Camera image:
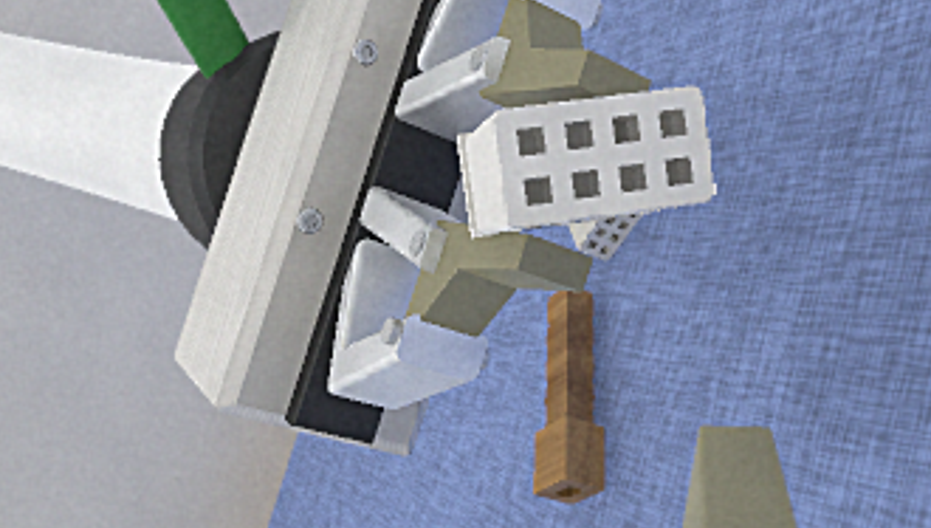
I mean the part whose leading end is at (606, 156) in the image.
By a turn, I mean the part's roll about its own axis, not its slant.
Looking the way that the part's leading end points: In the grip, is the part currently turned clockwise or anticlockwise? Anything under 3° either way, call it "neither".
Clockwise

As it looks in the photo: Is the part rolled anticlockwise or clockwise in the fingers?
Anticlockwise

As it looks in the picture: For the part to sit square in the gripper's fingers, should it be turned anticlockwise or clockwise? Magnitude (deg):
26.6° clockwise

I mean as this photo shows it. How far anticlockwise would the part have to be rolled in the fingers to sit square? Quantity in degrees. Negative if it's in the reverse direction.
-26.6
